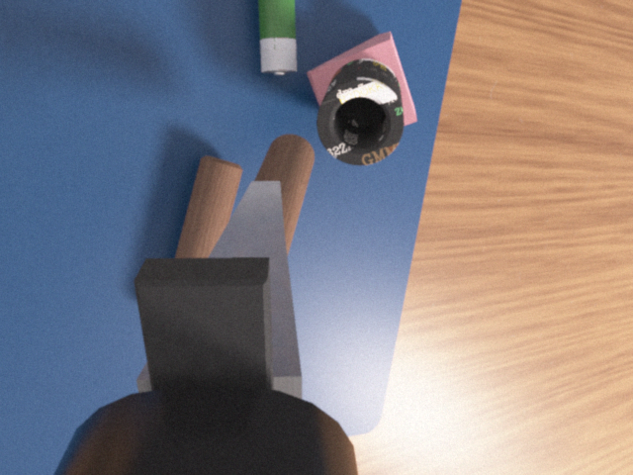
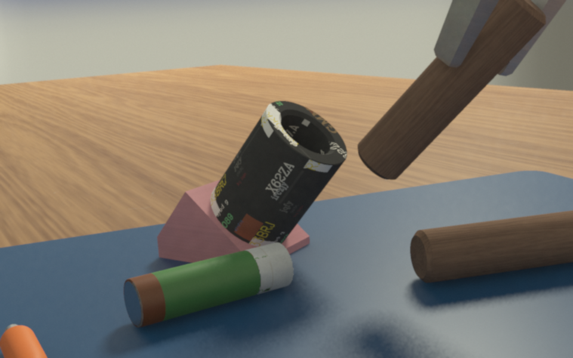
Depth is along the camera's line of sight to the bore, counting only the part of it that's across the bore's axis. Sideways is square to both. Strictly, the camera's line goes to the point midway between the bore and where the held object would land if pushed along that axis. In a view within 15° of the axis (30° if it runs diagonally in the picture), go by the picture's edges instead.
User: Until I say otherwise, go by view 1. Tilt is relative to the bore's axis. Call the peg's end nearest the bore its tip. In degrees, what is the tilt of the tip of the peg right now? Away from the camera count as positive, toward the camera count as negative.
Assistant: -6.9°

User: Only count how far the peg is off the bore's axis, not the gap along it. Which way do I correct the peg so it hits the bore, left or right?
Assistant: right

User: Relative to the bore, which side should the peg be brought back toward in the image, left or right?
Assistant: Right

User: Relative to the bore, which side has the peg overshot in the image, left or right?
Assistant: Left

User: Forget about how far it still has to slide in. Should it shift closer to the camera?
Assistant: Yes
